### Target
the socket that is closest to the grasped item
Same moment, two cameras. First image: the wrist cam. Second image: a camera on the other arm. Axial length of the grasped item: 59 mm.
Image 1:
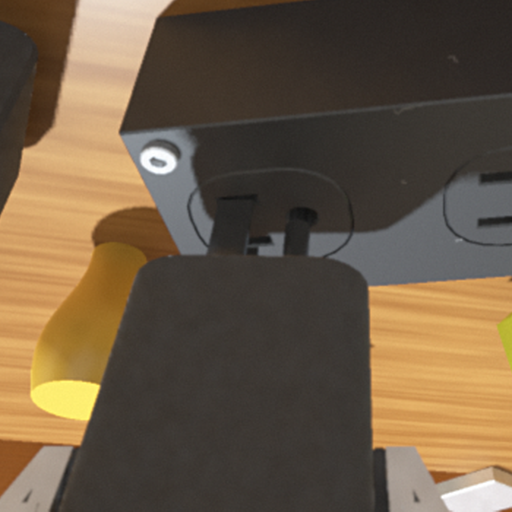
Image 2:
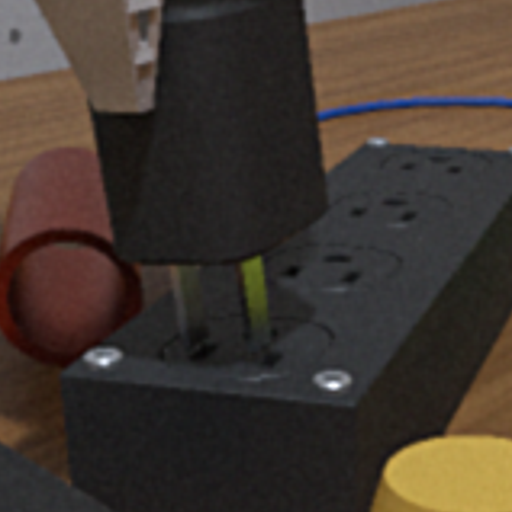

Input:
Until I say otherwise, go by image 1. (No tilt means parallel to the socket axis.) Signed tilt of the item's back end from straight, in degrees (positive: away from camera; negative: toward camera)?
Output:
-6°
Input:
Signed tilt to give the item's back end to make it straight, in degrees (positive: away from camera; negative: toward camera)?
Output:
+6°
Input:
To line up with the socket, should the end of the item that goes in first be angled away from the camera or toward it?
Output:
toward
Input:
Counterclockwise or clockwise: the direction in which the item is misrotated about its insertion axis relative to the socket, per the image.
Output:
clockwise
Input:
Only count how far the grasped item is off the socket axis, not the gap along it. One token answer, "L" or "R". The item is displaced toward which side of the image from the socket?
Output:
L
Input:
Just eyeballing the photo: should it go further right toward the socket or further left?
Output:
It should go further right.
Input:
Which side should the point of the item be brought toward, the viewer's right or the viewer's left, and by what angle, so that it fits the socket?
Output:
The viewer's left, 2°
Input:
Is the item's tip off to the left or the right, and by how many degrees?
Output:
The right, 2°
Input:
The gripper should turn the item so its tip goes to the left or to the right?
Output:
So the tip goes to the left.
